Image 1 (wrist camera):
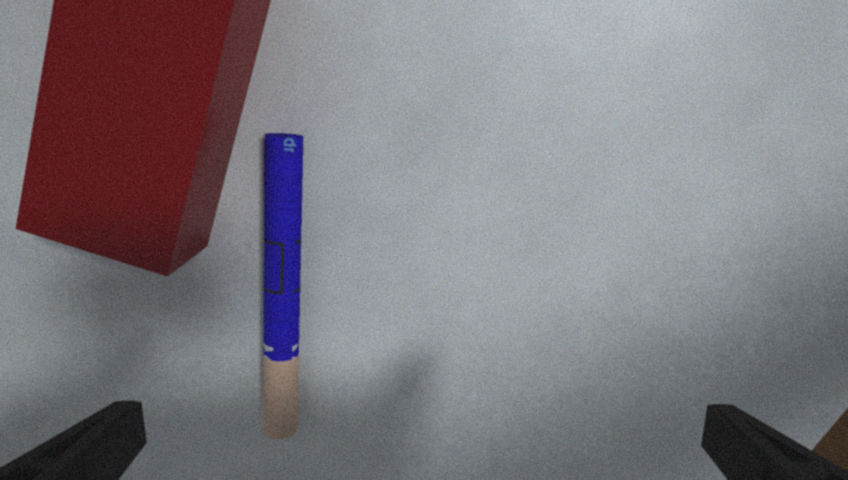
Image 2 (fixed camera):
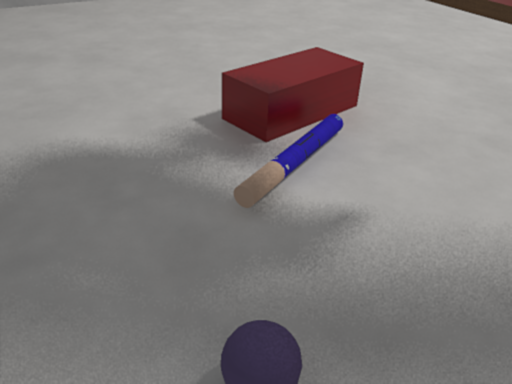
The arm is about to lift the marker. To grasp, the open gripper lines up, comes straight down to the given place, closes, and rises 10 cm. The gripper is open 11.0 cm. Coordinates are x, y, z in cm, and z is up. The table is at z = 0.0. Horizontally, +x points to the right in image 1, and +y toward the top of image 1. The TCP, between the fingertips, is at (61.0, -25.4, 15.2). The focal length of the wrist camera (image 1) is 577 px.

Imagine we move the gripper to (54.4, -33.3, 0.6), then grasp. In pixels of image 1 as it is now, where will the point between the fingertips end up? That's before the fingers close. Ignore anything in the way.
(282, 395)

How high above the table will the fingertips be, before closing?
0.6 cm

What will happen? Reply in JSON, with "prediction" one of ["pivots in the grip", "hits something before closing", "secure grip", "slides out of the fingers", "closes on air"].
{"prediction": "secure grip"}

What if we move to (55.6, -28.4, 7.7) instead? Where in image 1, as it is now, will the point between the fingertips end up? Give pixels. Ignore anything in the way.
(262, 374)

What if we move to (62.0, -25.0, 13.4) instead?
(469, 359)
